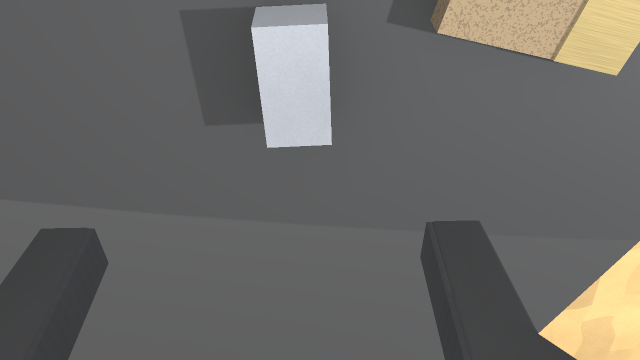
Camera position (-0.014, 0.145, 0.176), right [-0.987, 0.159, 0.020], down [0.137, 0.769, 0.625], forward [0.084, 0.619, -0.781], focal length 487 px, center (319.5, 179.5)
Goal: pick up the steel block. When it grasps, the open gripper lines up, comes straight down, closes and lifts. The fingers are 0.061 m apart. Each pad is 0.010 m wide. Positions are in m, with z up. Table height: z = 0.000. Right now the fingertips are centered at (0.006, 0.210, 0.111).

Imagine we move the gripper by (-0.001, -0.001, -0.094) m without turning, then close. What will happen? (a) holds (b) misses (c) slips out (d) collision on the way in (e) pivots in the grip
a
